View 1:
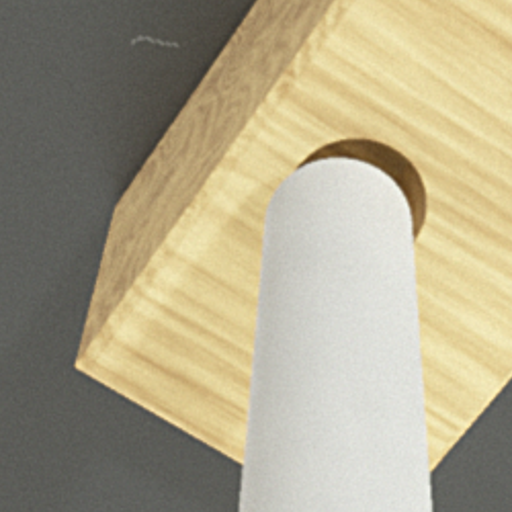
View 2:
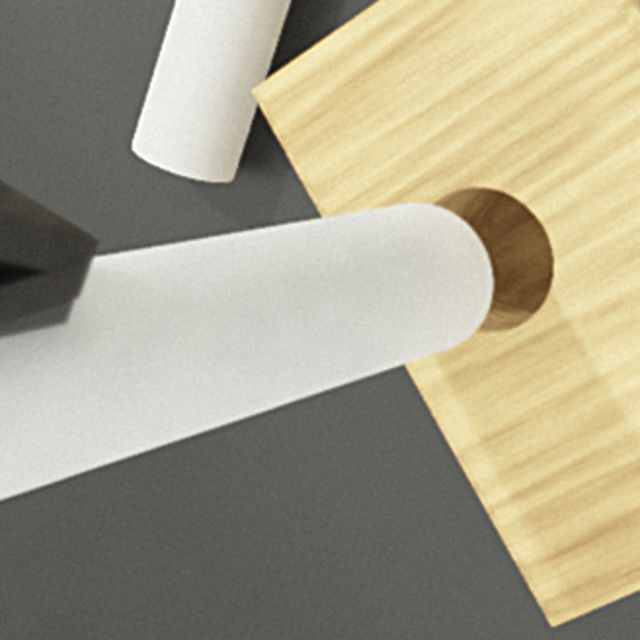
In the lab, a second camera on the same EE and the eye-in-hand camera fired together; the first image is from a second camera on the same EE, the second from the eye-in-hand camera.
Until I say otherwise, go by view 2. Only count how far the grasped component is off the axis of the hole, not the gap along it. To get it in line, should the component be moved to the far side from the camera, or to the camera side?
To the camera side, 2.8 mm.

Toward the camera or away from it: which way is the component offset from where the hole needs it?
Away
